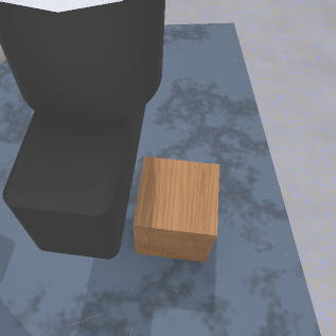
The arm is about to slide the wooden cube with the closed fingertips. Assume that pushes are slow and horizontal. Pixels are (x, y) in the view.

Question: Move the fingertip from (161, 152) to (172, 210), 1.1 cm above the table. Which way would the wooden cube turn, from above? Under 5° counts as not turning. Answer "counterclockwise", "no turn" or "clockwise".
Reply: no turn
